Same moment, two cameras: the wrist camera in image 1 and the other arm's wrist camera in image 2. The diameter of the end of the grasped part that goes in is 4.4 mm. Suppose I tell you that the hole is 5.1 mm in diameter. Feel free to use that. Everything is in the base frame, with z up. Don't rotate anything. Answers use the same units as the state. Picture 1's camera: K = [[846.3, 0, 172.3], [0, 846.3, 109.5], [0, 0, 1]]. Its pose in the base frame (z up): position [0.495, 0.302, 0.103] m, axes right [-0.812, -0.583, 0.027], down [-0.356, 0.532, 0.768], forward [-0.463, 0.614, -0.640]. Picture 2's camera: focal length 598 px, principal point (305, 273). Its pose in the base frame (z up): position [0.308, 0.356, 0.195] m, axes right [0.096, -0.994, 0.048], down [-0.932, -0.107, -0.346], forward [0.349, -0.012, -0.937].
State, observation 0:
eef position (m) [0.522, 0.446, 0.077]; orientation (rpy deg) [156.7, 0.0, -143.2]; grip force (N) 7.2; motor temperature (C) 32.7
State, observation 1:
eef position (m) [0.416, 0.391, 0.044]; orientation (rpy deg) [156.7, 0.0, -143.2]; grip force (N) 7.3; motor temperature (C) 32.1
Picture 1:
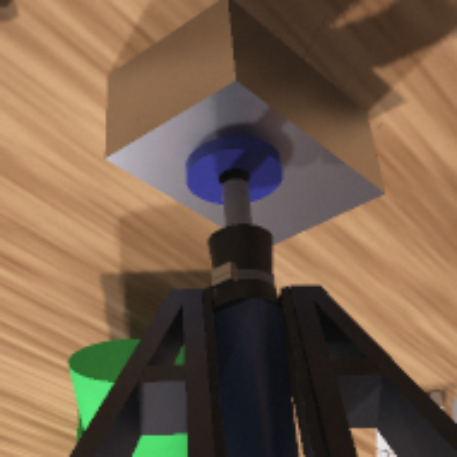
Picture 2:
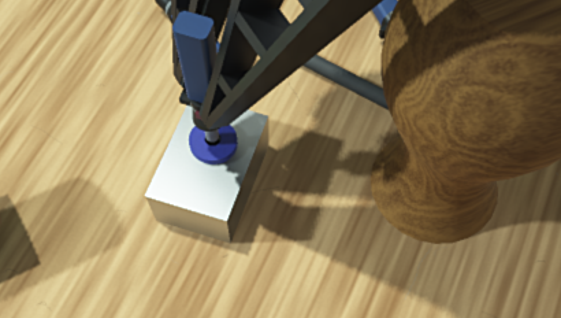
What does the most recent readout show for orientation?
[156.7, 0.0, -143.2]
